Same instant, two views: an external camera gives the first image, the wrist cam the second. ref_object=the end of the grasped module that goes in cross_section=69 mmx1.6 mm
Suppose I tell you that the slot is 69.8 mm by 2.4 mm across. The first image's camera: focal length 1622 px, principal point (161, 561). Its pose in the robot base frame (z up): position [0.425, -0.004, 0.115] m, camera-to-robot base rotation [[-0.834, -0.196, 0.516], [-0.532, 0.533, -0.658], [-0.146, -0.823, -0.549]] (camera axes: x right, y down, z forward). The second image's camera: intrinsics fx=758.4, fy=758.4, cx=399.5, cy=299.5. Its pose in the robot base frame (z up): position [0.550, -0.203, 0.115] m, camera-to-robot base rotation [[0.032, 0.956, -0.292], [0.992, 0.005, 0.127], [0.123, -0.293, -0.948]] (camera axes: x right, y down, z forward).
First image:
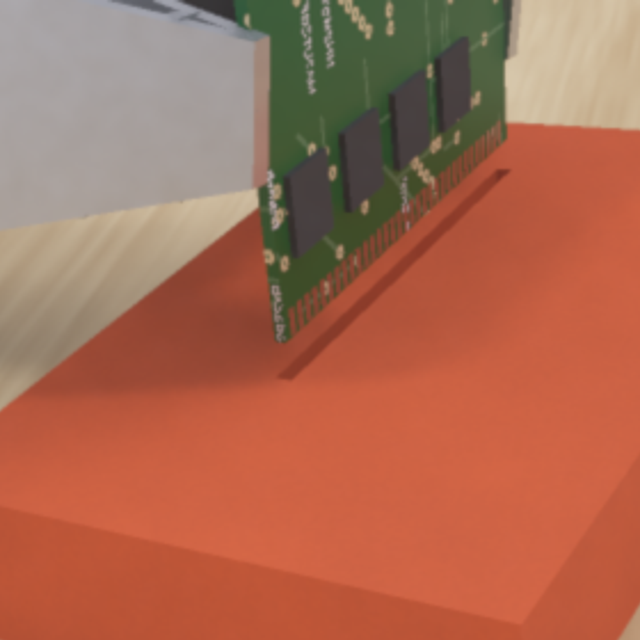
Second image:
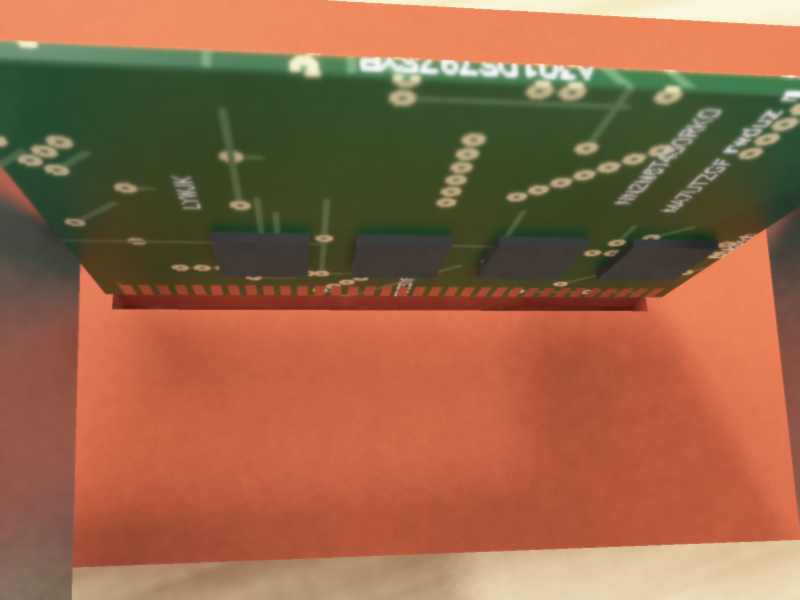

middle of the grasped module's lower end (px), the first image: (402, 231)
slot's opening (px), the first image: (405, 263)
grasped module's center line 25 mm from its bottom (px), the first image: (390, 49)
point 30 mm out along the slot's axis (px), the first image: (390, 47)
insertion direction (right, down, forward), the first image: [0.15, 0.82, 0.55]
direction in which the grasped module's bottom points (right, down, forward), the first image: [0.15, 0.82, 0.55]
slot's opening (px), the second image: (391, 301)
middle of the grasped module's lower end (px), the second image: (396, 290)
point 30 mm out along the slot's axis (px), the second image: (428, 207)
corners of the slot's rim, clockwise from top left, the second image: (118, 291), (641, 294), (643, 311), (117, 309)
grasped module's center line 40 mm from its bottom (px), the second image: (460, 125)
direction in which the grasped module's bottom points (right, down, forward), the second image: [-0.12, 0.29, 0.95]
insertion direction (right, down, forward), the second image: [-0.12, 0.29, 0.95]
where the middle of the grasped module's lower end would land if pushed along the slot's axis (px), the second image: (391, 301)
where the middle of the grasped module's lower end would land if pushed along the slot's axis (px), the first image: (405, 263)
